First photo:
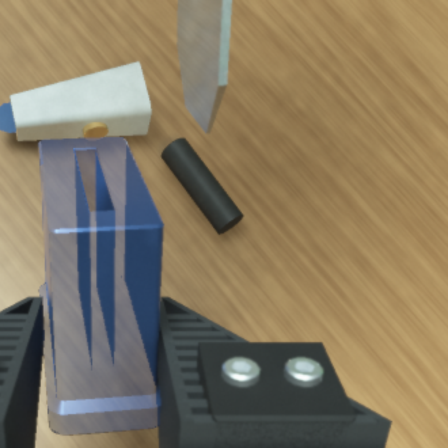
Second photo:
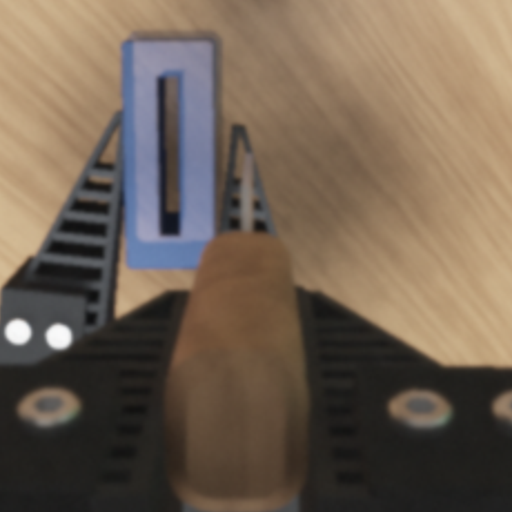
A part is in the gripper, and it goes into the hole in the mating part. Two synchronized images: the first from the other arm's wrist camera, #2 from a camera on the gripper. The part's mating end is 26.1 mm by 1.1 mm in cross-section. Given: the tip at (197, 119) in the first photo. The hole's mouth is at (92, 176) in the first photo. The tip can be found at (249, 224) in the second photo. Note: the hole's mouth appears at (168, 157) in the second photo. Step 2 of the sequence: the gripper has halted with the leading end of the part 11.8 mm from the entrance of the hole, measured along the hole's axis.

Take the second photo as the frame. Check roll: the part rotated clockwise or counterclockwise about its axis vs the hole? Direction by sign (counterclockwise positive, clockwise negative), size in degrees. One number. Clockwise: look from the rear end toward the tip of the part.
0

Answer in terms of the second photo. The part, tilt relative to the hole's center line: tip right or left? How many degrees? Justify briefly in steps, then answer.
Tip at (249, 224)
50 mm back along its center line: (245, 286)
If it were straight, that would be at (256, 286)
The difference has a component of 11.1 px left
At about 7.58 px/mm, that's 11.1 / 7.58 = 1.5 mm
Its rear end leans asin(1.5 / 50) = 2° that way, so its tip points right
Final answer: 2° right

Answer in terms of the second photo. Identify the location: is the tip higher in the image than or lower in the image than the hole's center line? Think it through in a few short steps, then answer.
Tip at (249, 224), hole at (168, 157)
Gap along the axis ≈ 11.8 mm
Pushed straight in, it lands at (248, 213)
Its miss has a component of 56.5 px down in the image
Scale that way ≈ 5.49 px/mm
Offset = 56.5 / 5.49 = 10.3 mm
Final answer: Lower

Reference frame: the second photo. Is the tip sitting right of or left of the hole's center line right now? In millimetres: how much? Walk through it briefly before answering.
Tip at (249, 224), hole at (168, 157)
Gap along the axis ≈ 11.8 mm
Pushed straight in, it lands at (248, 213)
Its miss has a component of 78.9 px right
Scale that way ≈ 5.5 px/mm
Offset = 78.9 / 5.5 = 14.3 mm
Final answer: 14.3 mm right
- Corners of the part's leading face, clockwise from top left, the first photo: (185, 106), (188, 106), (210, 133), (206, 133)
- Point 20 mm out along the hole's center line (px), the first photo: (91, 48)
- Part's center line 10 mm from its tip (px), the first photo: (199, 47)
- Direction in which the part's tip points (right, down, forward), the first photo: [0.03, 0.85, 0.53]
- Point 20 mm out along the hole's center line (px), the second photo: (163, 170)
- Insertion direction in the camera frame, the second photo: [-0.02, -0.24, 0.97]
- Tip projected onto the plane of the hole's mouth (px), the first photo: (191, 195)
